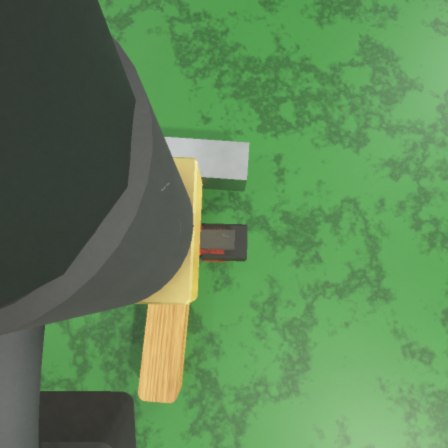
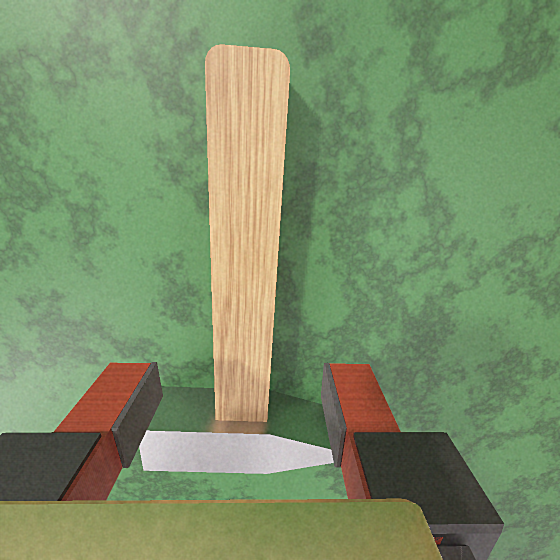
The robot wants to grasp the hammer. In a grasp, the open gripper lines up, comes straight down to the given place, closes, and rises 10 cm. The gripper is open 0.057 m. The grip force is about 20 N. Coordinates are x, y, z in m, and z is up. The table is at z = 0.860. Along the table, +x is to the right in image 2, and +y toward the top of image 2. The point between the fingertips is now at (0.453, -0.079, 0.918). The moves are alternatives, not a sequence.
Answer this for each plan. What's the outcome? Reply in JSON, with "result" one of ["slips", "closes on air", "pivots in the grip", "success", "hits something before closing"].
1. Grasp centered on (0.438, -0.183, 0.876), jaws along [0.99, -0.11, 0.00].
{"result": "closes on air"}
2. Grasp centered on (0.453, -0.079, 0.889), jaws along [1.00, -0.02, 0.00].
{"result": "closes on air"}
